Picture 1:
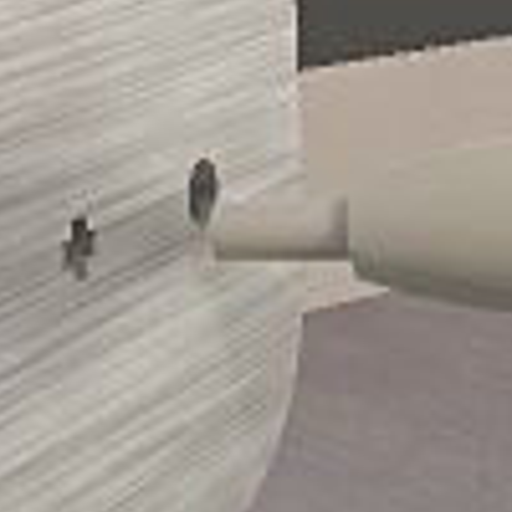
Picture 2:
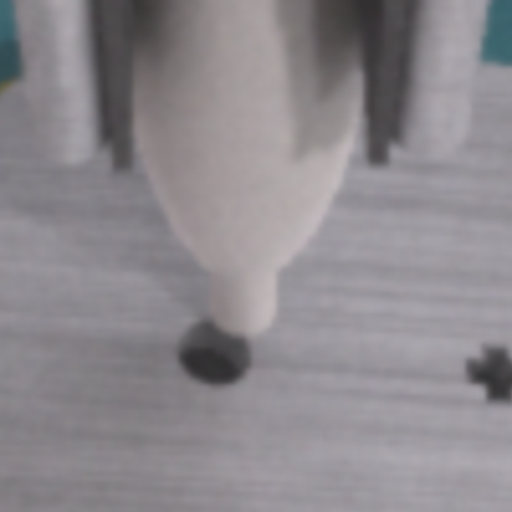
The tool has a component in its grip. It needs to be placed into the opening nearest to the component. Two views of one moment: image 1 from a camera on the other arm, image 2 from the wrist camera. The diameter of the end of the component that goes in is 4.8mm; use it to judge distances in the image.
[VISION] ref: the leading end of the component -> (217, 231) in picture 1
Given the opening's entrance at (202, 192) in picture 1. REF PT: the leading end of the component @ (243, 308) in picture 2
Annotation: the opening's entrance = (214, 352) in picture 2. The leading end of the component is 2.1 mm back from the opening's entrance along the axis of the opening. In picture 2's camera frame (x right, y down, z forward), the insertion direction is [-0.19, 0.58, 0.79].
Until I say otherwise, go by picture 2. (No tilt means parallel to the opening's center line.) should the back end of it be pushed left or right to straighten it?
right
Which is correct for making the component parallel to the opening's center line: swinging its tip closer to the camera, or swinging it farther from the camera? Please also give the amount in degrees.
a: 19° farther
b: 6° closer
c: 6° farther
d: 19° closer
b
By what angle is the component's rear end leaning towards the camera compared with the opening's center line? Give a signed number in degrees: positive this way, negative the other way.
6
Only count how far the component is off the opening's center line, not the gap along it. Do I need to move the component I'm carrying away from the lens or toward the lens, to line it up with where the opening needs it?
I need to move it toward the lens.
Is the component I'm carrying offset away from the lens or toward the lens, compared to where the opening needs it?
It's offset away from the lens.
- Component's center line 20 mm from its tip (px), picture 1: (461, 226)
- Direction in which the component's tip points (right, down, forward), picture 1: [-0.96, 0.07, 0.26]
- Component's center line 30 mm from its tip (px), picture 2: (245, 79)
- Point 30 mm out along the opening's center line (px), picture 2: (300, 115)
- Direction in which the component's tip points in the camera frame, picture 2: [-0.01, 0.55, 0.84]
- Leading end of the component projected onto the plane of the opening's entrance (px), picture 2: (237, 322)
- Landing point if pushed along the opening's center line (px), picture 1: (194, 229)
